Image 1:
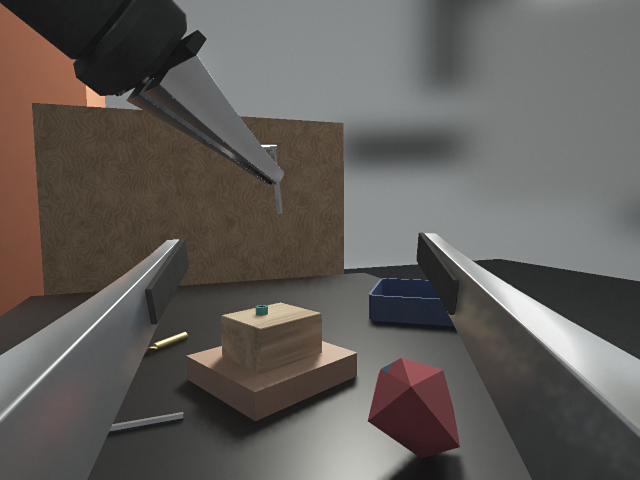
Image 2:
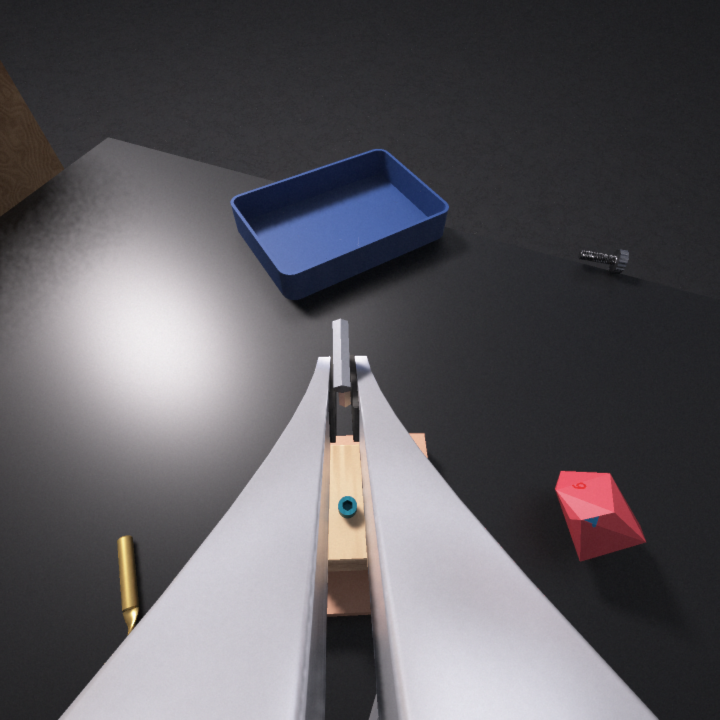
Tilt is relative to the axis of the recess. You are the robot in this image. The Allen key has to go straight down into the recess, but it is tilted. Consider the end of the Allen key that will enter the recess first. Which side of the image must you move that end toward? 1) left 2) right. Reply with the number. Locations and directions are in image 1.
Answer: 1
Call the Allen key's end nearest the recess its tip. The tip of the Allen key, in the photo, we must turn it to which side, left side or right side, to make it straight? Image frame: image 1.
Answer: left
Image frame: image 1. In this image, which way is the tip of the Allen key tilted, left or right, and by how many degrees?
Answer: Right, 5 degrees
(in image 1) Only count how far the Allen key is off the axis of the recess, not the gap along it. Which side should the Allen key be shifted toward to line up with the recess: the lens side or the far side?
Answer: the lens side
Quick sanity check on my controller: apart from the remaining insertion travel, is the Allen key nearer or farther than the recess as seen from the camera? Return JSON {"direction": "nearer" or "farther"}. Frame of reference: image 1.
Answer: {"direction": "farther"}
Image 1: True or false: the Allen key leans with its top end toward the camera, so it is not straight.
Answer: True
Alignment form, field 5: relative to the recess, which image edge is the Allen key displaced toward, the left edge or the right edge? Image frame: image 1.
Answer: Right edge
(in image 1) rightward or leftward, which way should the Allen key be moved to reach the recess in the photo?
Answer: leftward
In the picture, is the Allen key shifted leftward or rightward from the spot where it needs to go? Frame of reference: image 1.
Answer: It's shifted rightward.
